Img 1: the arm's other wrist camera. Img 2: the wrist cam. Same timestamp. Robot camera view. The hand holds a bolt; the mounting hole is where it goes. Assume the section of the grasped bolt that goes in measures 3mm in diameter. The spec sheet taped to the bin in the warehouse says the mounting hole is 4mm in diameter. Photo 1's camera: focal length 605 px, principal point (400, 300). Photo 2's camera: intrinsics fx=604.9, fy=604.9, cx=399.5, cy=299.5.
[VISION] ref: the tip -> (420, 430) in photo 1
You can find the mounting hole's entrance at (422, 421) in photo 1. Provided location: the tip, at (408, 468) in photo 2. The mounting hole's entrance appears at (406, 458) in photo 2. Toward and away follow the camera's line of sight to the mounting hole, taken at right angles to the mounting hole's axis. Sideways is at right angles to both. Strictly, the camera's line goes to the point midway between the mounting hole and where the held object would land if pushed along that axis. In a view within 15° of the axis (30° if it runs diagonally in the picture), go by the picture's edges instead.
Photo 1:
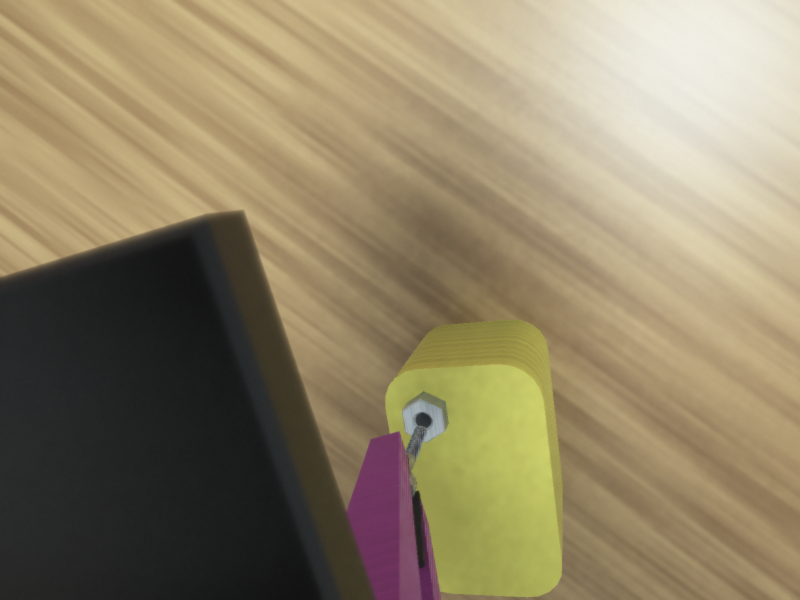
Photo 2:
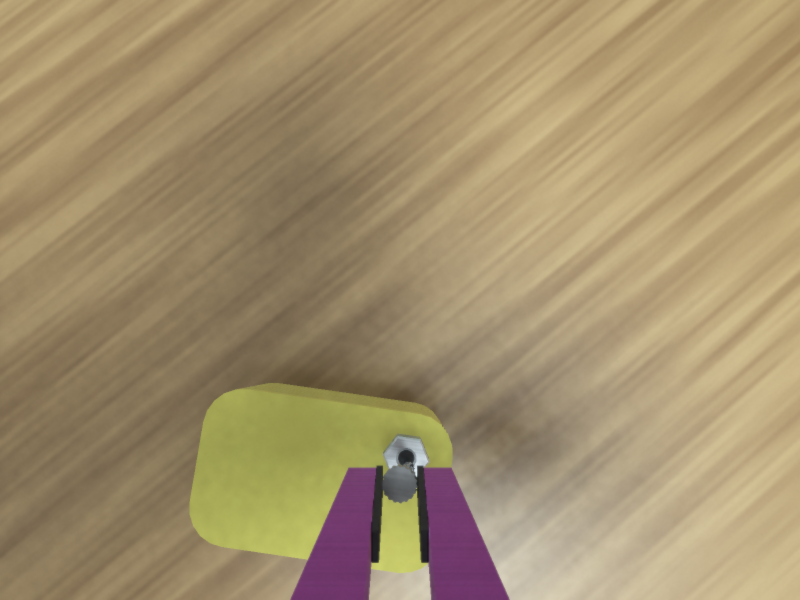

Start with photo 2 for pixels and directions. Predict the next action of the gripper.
Swing the bolt's rear end 6° right, pivoting on its tip. Move the bolt 1.1 mm toward the top of the picture. Then slide it straight in.
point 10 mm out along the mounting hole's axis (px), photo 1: (413, 440)
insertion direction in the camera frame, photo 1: [0.26, -0.24, 0.94]
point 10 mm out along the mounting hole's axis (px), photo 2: (406, 465)
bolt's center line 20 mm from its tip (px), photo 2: (400, 483)
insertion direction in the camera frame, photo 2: [0.00, 0.10, 1.00]
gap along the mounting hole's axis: 6.4 mm
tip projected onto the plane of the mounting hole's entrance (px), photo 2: (408, 463)
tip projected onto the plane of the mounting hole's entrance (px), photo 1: (426, 419)
